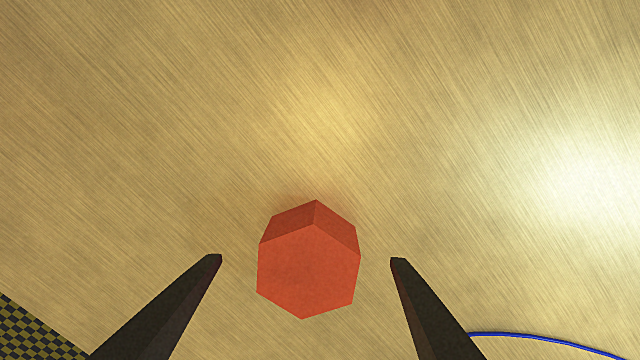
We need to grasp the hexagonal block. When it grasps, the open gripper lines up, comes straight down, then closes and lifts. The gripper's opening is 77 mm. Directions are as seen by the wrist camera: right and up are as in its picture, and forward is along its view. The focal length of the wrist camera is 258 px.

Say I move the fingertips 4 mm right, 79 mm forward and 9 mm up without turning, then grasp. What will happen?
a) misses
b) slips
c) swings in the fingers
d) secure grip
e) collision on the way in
b
